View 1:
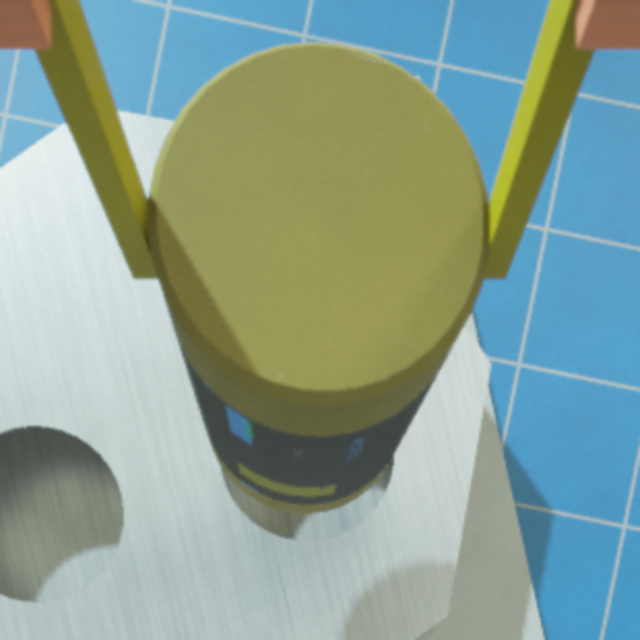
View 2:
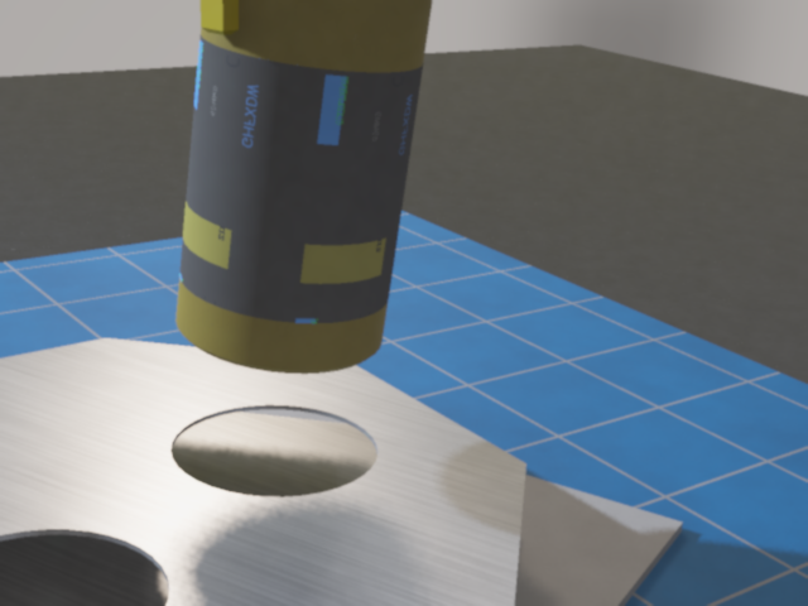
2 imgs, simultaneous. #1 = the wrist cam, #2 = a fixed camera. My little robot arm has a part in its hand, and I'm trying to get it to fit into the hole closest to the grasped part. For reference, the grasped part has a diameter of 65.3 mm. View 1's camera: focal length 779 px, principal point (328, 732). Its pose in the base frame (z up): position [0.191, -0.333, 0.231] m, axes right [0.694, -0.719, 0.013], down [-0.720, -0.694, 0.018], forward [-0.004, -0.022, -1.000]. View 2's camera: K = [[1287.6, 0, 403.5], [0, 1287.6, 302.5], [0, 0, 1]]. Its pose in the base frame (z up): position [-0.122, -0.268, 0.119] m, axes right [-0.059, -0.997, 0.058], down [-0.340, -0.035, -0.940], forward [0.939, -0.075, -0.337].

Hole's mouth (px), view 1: (307, 453)
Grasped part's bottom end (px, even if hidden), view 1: (303, 414)
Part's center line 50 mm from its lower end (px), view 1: (309, 355)
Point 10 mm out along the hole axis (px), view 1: (306, 443)
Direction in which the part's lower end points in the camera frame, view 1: [-0.06, -0.09, 0.99]
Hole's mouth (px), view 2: (275, 447)
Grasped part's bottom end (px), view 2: (279, 333)
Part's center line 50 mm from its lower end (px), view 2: (297, 182)
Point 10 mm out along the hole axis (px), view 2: (275, 419)
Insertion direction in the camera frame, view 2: [-0.06, 0.94, 0.34]
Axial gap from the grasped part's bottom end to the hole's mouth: 4.07 cm
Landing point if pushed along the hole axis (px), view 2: (276, 449)
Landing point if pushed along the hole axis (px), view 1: (305, 456)

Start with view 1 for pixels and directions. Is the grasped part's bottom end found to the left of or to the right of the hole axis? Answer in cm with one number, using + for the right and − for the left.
-0.06

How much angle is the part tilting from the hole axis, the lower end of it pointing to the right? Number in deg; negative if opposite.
-3

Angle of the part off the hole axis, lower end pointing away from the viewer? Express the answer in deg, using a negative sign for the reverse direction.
4

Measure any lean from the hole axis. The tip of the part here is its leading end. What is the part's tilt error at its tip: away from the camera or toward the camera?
The tip is off by 4° away from the camera.

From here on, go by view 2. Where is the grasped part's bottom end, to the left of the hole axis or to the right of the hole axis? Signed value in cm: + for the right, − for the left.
0.04
